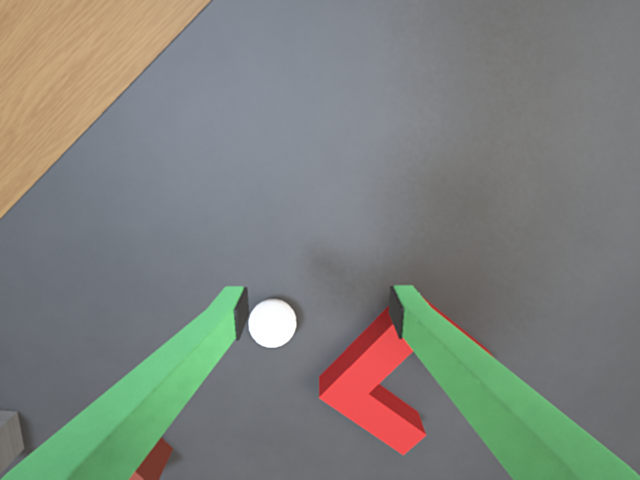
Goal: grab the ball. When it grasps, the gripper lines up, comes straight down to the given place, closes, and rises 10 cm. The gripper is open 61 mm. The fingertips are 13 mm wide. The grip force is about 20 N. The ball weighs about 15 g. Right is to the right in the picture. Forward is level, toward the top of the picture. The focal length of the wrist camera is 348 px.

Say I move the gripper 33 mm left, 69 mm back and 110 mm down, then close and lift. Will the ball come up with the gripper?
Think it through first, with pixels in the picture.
Open fingertips: (238, 315) and (315, 315)
Their height above the table: 14 mm
Way in: clear.
The fingers overlap it by 22 mm from their tips.
Width at the pads: 35 mm
Once gripped, the pads press on it head-on.
Weight: about 15 g
Center of mass: (272, 322), 4 mm horizontally from the middle of where it's gripped
The pads can hold that.
Answer: Yes.

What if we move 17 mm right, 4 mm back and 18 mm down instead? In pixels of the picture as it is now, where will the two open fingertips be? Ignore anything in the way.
(291, 291) and (416, 290)

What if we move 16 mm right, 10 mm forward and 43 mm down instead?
(292, 247) and (404, 246)
